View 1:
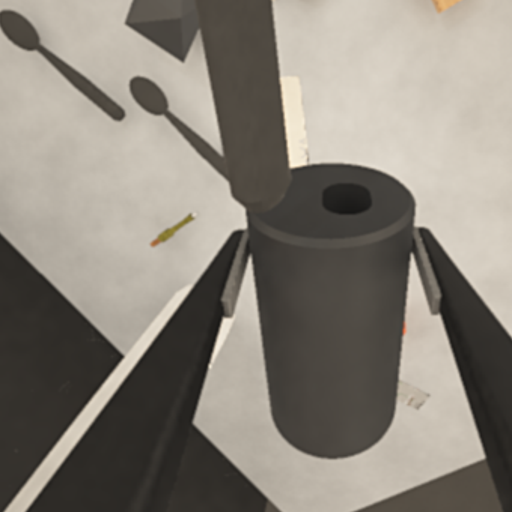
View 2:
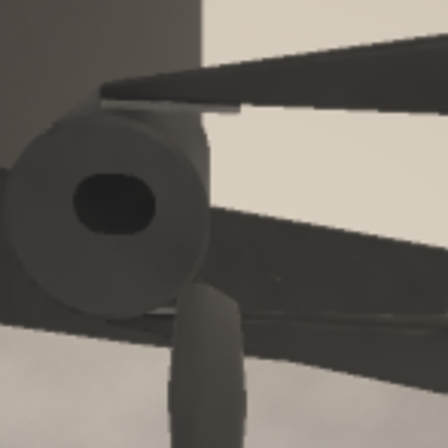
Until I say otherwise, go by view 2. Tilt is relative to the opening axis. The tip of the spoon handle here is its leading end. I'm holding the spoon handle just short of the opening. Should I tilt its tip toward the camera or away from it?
Away from the camera.

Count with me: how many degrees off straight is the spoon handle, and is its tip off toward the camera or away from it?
2 degrees, toward the camera.

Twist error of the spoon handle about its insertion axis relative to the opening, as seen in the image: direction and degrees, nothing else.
clockwise 30°

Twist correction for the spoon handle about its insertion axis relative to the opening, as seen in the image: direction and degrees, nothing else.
counterclockwise 30°

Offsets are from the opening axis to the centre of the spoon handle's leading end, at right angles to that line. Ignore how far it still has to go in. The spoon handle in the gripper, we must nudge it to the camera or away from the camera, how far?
To the camera, 14.5 mm.

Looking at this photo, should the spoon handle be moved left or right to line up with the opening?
It should be moved left.
